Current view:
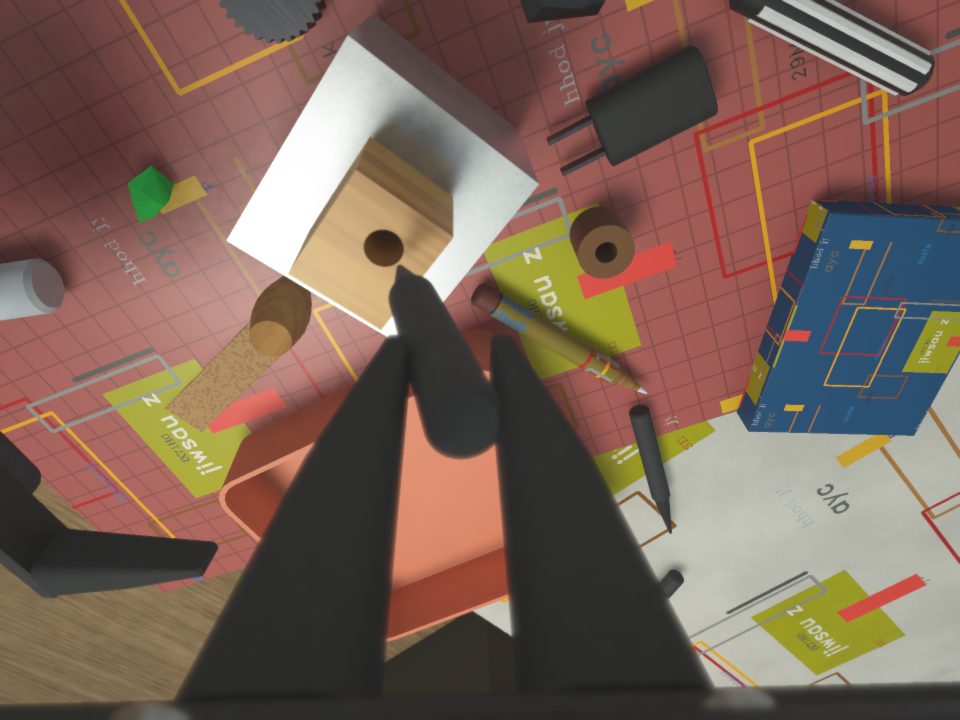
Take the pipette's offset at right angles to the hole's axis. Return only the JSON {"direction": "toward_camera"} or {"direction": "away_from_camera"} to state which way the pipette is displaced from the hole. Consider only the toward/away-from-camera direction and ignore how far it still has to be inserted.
{"direction": "away_from_camera"}
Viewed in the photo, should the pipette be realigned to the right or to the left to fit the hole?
Left
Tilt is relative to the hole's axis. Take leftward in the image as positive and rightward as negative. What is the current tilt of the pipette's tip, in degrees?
6°
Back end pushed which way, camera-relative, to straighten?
Away from the camera.
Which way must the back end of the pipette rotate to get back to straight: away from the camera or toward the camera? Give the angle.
Away from the camera, 15°
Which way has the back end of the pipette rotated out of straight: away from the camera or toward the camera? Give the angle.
Toward the camera, 15°
